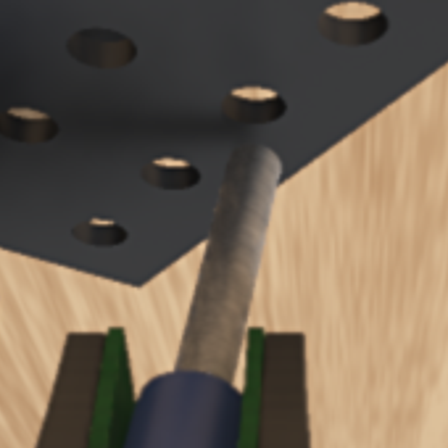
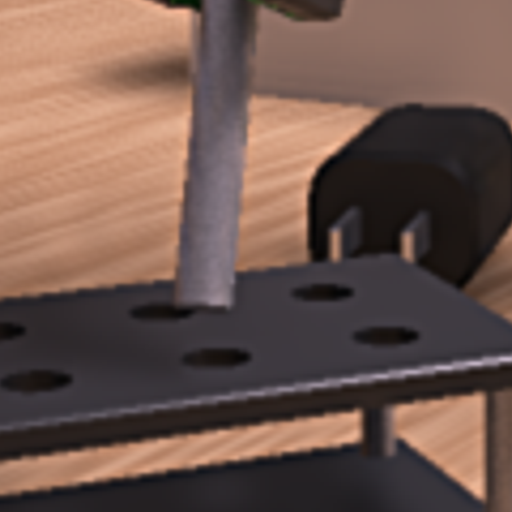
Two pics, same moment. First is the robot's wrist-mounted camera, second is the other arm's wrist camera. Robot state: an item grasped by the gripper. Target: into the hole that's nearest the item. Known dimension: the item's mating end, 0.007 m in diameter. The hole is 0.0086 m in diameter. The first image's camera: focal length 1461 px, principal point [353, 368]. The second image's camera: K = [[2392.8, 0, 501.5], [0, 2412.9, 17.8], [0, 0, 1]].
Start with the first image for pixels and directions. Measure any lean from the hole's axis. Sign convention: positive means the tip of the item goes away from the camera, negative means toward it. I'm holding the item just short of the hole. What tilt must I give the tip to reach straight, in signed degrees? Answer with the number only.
-20
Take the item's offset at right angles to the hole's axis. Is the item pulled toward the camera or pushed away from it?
pushed
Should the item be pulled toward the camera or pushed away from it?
pulled
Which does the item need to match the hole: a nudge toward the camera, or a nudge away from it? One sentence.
It needs a nudge toward the camera.
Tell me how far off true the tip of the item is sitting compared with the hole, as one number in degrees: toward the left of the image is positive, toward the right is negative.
-8°
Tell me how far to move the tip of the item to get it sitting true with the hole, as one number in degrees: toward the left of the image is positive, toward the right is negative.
8°
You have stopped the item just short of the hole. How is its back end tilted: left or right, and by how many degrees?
Left, 8°
